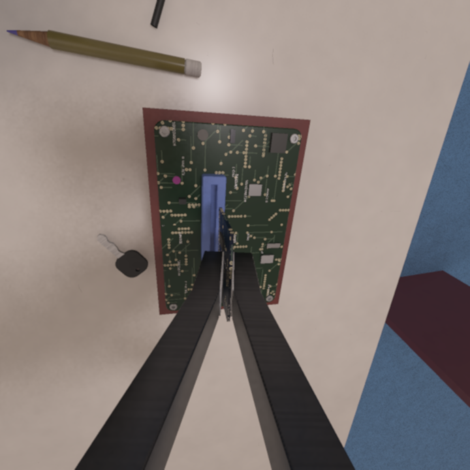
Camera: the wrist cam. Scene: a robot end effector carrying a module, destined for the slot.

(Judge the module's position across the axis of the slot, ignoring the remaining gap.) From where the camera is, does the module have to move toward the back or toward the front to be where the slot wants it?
front
